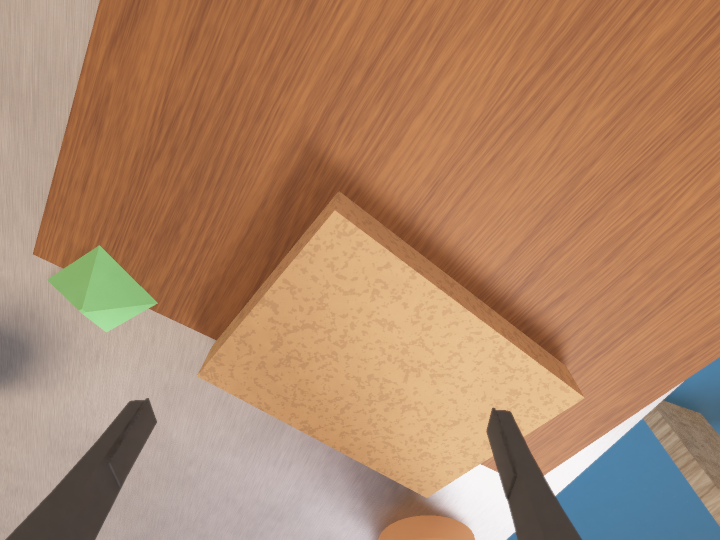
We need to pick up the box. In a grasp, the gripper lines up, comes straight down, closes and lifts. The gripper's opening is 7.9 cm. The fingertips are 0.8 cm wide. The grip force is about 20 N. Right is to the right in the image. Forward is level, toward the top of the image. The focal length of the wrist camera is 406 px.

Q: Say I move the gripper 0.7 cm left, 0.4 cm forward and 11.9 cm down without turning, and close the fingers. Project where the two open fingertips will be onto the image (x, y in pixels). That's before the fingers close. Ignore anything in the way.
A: [251, 207] and [414, 210]

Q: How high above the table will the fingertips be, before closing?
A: 1.6 cm

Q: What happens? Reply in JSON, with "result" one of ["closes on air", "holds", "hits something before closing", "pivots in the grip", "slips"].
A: {"result": "slips"}

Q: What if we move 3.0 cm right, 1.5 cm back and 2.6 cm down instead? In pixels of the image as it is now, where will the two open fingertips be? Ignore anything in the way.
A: [302, 379] and [560, 386]

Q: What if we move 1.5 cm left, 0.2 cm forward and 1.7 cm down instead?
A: [125, 352] and [416, 360]

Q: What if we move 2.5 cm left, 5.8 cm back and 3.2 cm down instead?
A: [166, 446] and [375, 452]

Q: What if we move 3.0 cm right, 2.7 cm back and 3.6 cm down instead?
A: [308, 381] and [538, 387]
